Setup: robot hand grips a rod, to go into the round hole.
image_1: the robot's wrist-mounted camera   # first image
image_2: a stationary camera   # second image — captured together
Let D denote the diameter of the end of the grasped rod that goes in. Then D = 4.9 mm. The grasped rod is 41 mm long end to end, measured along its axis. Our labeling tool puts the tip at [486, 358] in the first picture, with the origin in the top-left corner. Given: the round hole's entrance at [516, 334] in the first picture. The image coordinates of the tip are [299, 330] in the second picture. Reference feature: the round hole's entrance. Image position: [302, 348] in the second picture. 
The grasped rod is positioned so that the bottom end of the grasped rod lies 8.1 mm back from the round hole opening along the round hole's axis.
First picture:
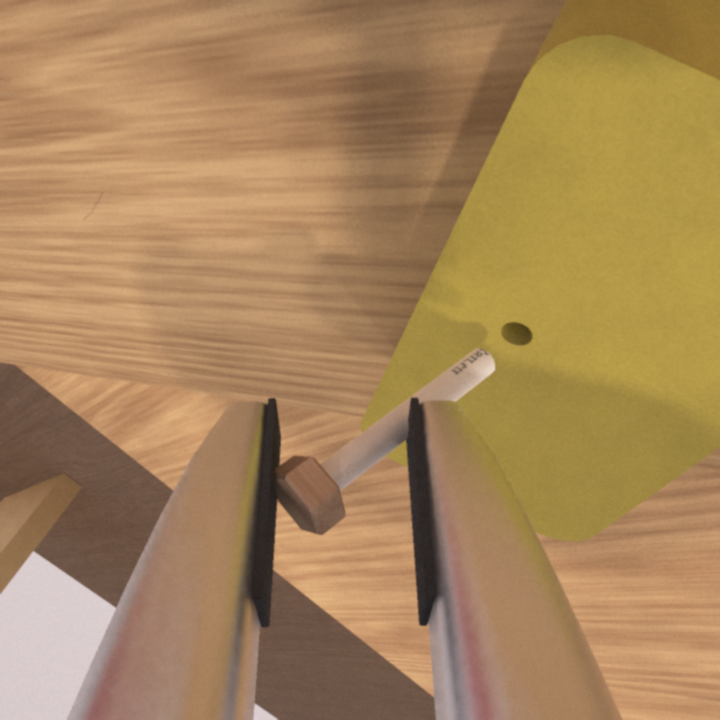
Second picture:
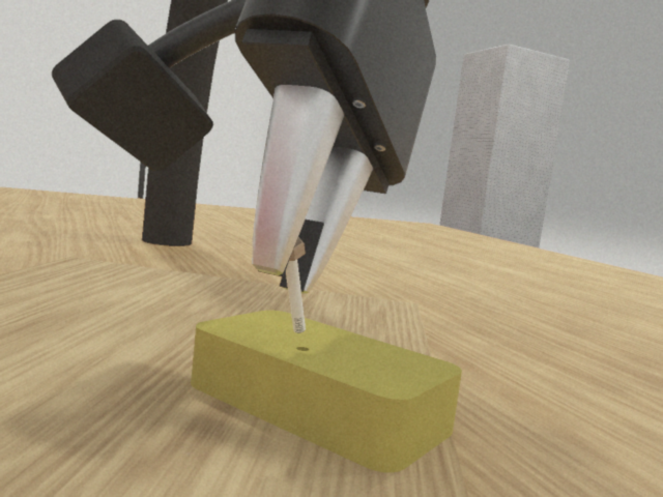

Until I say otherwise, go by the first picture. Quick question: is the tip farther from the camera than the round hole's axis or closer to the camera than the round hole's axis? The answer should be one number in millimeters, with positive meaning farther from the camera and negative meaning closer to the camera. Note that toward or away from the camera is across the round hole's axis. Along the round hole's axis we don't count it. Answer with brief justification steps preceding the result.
The first picture: tip at [486, 358], round hole at [516, 334]
The second picture: tip at [299, 330], round hole at [302, 348]
Let g be the gap along the axis, d the offset away from the first picture's camera, and s the offset to the right in the first picture
s ≈ -3.2 mm
In the first picture it looks 5.4 mm out along the axis: 0.72 g + 0.69 d + 0.01 s = 5.4
In the second picture it looks 7.0 mm out along the axis: 0.95 g - 0.14 d + 0.27 s = 7.0
Solving: g = 8.2 mm, d = -0.7 mm
=> -0.7

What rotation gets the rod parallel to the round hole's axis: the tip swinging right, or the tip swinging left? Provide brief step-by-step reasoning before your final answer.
Tip at [486, 358]
30 mm back along its center line: [353, 459]
If it were straight, that would be at [428, 507]
The difference has a component of 88.0 px left
At about 6.96 px/mm, that's 88.0 / 6.96 = 12.6 mm
Its rear end leans asin(12.6 / 30) = 25° that way, so its tip points right
=> left

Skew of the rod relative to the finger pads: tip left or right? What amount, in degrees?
right, 48 degrees

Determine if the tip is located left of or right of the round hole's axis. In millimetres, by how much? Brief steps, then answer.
Tip at [486, 358], round hole at [516, 334]
Gap along the axis ≈ 8.1 mm
Pushed straight in, it lands at [499, 325]
Its miss has a component of 18.9 px left
Scale that way ≈ 5.87 px/mm
Offset = 18.9 / 5.87 = 3.2 mm
=> left, 3.2 mm
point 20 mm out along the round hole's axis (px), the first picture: [484, 421]
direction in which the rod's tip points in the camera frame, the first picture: [0.74, -0.50, 0.45]
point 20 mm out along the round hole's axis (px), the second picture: [307, 301]
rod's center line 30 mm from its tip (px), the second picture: [291, 268]
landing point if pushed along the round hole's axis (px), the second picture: [297, 350]

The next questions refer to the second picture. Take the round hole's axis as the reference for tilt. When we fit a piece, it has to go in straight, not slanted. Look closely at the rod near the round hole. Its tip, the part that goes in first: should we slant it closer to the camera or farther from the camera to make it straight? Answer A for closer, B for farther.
A

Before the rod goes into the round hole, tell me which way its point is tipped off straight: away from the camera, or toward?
Away
